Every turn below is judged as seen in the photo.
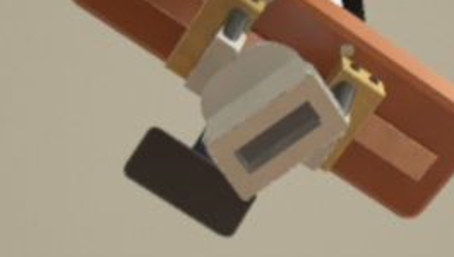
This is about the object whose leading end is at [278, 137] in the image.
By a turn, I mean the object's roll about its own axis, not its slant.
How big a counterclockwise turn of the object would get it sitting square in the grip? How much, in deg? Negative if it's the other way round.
21
